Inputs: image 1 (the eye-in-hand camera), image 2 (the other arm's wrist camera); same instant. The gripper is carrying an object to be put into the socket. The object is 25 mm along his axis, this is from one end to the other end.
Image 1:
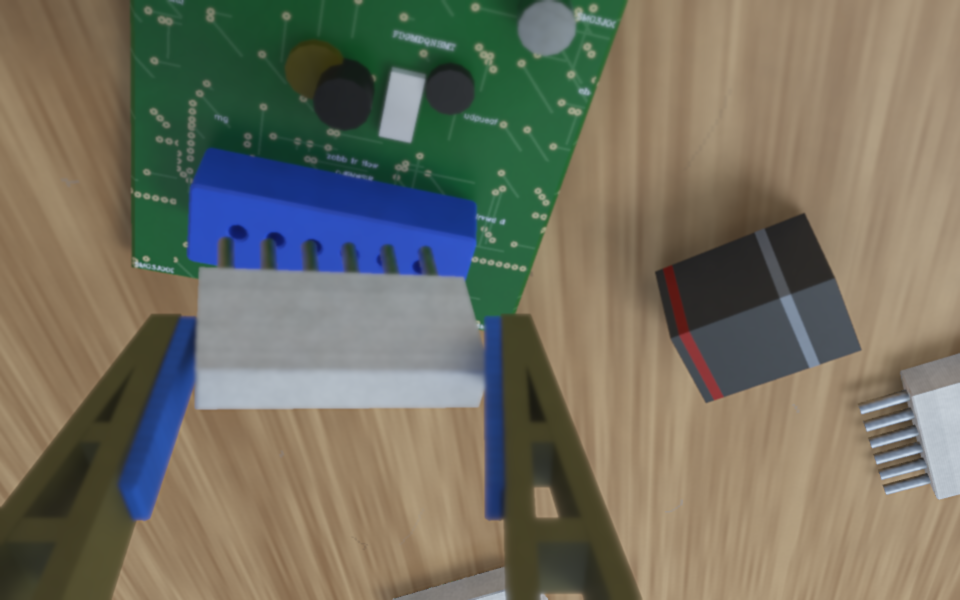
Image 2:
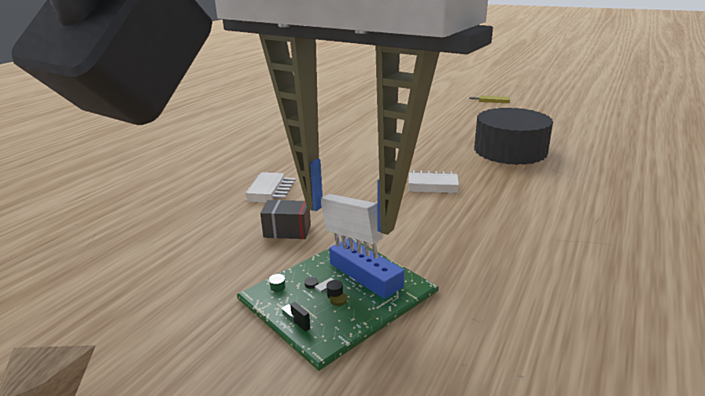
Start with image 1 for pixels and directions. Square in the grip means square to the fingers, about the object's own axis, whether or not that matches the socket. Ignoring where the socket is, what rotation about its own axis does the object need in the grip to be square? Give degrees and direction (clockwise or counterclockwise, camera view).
12.5° counterclockwise

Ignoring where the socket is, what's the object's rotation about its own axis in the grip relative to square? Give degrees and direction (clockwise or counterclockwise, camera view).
12.5° clockwise

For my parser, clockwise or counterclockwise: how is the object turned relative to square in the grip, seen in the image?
clockwise

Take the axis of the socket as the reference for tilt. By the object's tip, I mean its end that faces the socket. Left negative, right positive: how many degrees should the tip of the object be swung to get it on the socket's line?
11.6°

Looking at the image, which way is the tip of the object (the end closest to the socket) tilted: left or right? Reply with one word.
left

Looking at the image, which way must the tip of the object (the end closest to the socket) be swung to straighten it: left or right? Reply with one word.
right

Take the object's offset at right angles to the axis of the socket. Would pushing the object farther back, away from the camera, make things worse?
No

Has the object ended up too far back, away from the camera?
No
